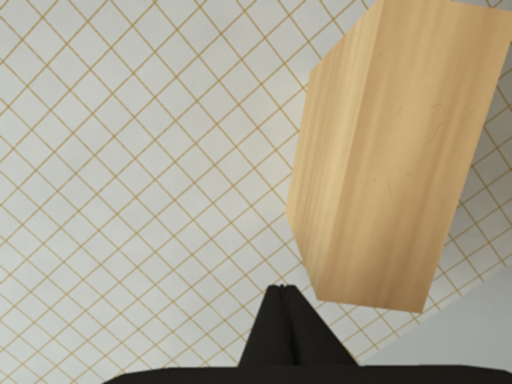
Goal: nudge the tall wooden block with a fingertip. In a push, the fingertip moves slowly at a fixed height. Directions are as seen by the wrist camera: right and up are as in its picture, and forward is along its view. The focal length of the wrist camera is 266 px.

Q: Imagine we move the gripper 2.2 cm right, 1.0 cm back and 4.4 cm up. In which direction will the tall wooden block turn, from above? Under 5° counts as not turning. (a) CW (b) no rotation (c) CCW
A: c

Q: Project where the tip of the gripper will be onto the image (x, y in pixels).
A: [333, 206]

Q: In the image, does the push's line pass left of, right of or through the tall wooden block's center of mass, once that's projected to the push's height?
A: Right of it
